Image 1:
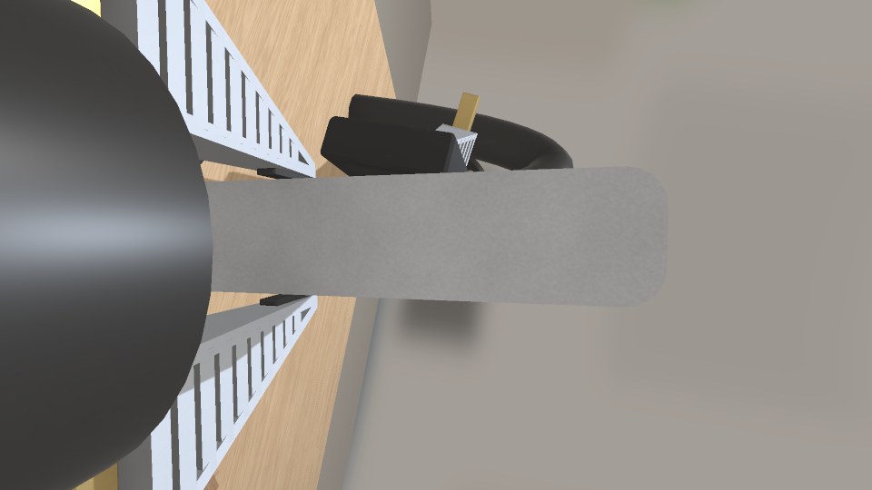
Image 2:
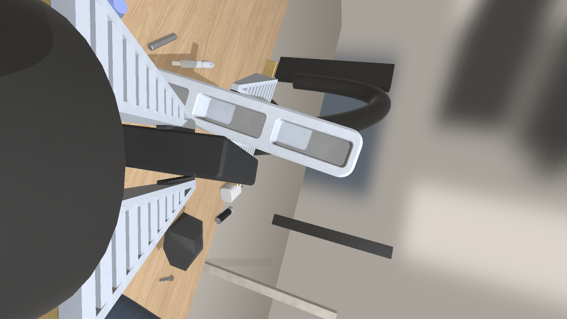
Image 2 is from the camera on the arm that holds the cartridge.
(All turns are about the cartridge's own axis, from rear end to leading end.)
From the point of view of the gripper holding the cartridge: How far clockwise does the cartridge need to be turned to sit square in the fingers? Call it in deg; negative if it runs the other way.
-7
